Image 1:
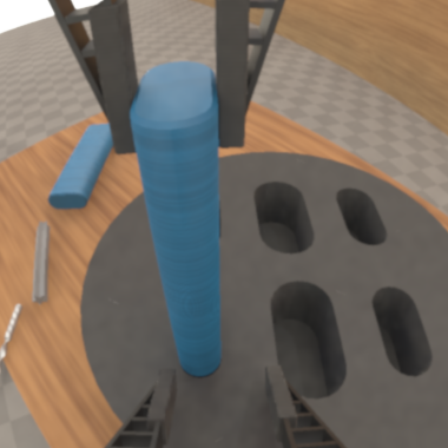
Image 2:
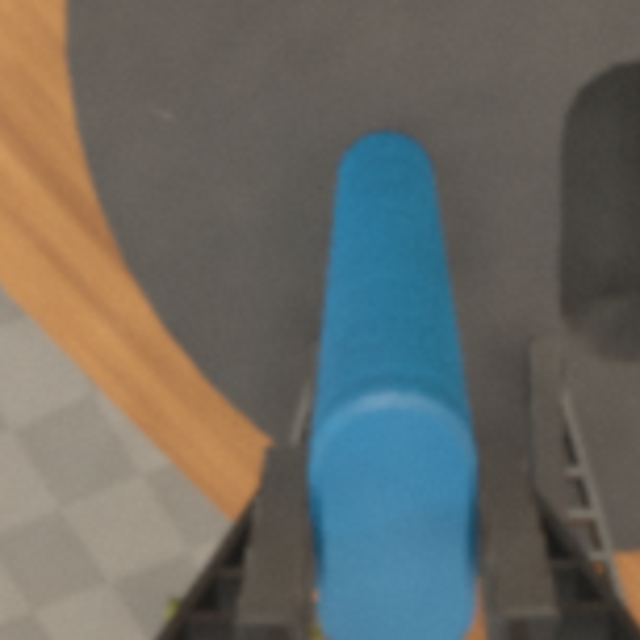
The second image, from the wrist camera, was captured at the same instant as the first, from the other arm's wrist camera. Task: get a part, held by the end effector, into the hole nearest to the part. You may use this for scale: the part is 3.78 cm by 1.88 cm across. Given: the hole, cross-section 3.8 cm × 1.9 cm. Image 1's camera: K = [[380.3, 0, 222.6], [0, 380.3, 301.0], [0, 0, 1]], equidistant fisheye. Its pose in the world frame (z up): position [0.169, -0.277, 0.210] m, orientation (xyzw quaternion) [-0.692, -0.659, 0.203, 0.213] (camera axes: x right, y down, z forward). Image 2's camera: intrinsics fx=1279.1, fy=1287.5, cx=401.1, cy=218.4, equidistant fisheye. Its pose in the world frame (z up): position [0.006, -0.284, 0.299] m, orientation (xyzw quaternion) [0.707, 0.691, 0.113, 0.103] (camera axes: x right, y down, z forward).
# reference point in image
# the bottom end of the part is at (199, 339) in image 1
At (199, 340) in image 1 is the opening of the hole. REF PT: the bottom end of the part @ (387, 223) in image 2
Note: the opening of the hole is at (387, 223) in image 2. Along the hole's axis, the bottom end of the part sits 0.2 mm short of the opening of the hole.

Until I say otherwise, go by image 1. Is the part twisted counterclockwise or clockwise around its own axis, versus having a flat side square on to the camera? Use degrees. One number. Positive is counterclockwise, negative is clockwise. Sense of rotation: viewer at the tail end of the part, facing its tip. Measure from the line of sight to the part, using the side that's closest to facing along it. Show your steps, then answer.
Across its tip, its midline runs from (182, 340) to (217, 339)
Square to the camera, that would run from (182, 341) to (217, 337)
So it's rolled about 5° clockwise
Final answer: -5
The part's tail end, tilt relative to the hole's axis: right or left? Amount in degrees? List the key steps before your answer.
Tip at (199, 339)
50 mm back along its center line: (192, 272)
If it were straight, that would be at (192, 272)
The difference has a component of 0.0 px left
At about 2.81 px/mm, that's 0.0 / 2.81 = 0.0 mm
Its tail end leans asin(0.0 / 50) = 0° that way
Final answer: 0 deg
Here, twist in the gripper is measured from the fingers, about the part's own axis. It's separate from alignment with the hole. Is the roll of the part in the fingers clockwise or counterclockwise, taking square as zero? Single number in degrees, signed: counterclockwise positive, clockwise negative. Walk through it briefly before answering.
Across its tip, its midline runs from (182, 340) to (217, 339)
Square in the fingers, that would run from (182, 340) to (217, 339)
So it's rolled about 0°
Final answer: 0
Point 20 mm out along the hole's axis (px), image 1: (197, 317)
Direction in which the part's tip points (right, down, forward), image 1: [0.00, 0.56, 0.83]
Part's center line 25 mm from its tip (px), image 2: (388, 265)
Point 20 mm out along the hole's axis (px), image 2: (387, 256)
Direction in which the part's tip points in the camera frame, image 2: [-0.02, -0.30, 0.95]
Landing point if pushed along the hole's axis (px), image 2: (387, 223)
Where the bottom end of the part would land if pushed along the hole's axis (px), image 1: (199, 340)
